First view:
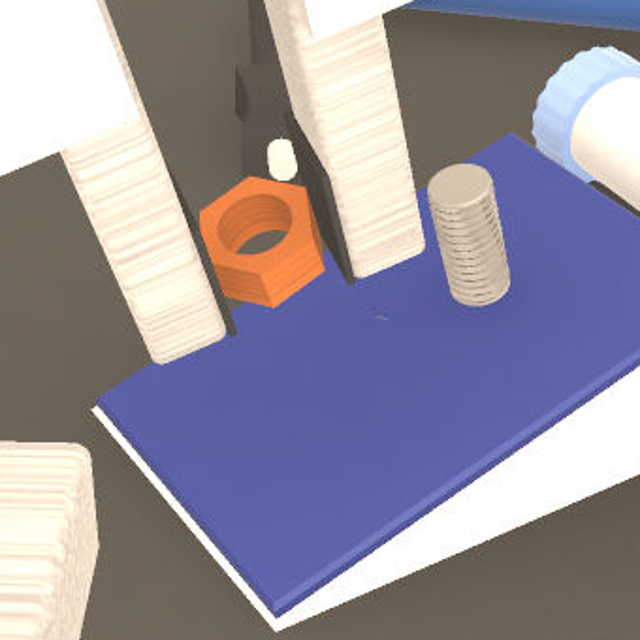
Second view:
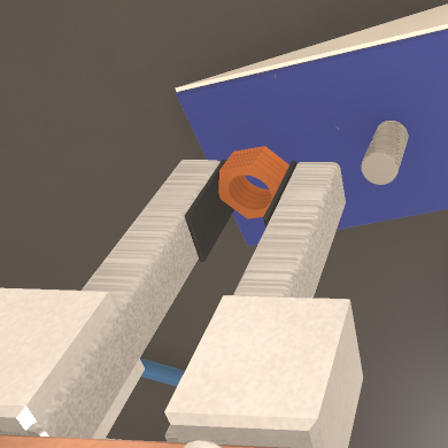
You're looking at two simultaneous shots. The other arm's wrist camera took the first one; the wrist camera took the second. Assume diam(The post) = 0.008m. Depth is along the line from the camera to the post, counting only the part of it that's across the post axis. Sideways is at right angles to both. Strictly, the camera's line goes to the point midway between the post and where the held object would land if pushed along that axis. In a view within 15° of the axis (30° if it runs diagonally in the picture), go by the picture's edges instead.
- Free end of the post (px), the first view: (458, 184)
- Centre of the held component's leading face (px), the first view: (269, 259)
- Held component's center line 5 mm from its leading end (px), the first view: (258, 233)
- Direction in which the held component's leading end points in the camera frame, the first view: [0.26, 0.54, 0.80]
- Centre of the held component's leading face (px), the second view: (262, 172)
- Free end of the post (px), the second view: (379, 169)
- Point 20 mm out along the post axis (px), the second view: (359, 221)
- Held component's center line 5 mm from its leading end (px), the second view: (253, 187)
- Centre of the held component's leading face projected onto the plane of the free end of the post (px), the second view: (265, 169)
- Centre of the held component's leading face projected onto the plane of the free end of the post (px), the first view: (272, 268)
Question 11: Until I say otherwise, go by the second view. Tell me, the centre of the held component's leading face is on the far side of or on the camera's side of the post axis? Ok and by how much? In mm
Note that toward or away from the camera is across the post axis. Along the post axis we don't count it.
Far side, 13.3 mm
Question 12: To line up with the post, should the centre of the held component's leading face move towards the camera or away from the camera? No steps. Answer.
Towards
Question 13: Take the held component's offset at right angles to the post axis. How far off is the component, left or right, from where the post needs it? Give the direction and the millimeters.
20.7 mm left
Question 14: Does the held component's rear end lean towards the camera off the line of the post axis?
No
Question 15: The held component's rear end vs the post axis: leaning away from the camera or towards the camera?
Away
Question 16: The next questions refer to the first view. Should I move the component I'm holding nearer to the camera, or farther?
I should move it farther.
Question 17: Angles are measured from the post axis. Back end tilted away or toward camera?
toward
